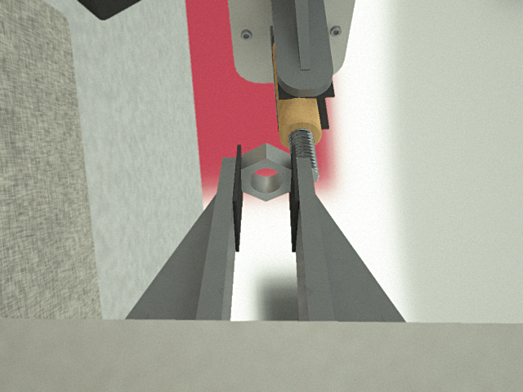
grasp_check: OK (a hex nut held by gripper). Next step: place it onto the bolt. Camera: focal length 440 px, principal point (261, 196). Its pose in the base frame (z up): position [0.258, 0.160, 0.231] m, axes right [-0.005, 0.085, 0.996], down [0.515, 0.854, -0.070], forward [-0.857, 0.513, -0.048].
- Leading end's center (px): (266, 164)
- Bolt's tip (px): (305, 177)
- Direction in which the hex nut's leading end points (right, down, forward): [0.01, -0.68, 0.74]
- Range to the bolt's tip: 12.8 cm
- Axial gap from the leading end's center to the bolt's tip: 2.3 mm
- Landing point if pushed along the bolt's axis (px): (265, 158)
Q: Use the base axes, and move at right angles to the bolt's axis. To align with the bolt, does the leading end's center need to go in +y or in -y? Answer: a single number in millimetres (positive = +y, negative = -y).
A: 8.7
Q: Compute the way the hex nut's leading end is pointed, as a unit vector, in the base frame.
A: [-0.98, -0.20, 0.02]
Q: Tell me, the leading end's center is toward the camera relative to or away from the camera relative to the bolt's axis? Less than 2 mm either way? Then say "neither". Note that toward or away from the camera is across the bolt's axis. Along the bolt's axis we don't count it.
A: Toward
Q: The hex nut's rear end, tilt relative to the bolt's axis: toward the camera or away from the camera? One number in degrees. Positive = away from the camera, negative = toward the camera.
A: -9
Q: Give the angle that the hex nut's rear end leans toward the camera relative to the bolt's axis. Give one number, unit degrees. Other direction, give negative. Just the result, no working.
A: 9
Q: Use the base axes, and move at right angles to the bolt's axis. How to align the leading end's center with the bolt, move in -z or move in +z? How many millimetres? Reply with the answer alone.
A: +z, 10.9 mm
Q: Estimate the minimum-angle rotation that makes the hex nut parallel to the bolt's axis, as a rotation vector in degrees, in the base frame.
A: [1, -2, 9]
